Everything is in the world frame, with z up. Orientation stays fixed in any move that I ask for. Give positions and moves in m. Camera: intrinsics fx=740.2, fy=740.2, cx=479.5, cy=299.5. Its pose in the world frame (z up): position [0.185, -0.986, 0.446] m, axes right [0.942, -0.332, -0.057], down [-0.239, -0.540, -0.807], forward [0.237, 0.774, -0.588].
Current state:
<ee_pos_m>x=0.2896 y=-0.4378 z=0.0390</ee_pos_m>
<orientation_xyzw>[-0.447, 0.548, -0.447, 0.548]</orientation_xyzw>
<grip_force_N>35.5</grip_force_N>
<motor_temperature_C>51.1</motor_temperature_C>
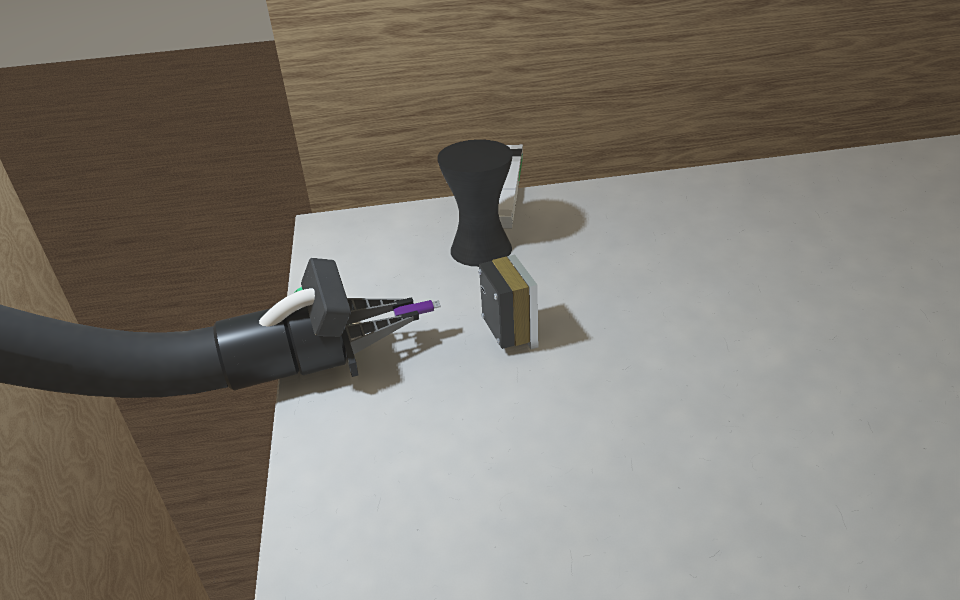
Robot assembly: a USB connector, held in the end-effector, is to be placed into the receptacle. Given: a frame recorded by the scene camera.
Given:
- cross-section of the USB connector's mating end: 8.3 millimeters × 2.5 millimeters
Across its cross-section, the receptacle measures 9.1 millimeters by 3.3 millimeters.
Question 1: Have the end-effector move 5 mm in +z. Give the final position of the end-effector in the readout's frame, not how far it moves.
x=0.2896 y=-0.4378 z=0.0440
